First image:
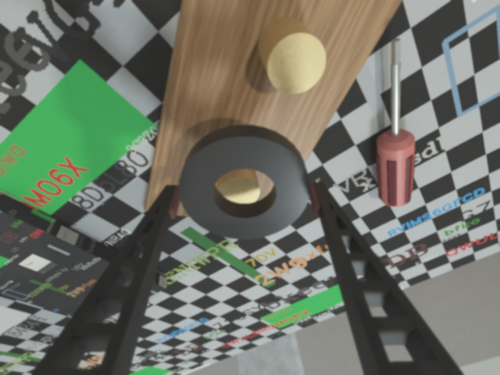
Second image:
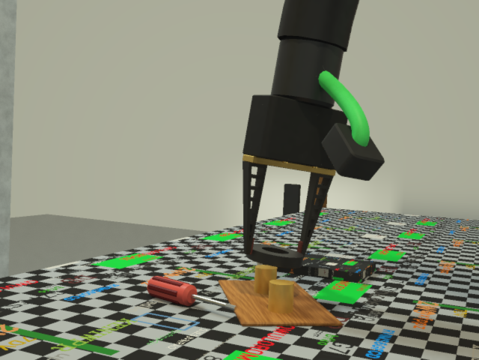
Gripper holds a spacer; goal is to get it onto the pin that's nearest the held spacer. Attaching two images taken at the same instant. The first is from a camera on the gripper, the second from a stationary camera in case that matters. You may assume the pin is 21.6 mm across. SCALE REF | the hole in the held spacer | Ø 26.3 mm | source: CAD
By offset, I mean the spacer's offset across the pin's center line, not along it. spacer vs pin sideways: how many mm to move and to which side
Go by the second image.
6.9 mm, left
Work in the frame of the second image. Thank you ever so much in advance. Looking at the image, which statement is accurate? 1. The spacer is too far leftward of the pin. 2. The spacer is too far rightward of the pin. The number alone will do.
2
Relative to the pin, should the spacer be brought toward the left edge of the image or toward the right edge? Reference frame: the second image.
It should be brought toward the left edge.
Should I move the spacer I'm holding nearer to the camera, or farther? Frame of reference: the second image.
I should move it farther.
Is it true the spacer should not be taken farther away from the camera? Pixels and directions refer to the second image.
No
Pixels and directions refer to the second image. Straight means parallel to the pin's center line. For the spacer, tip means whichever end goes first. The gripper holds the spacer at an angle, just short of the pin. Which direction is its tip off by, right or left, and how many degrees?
Left, 7.2 degrees
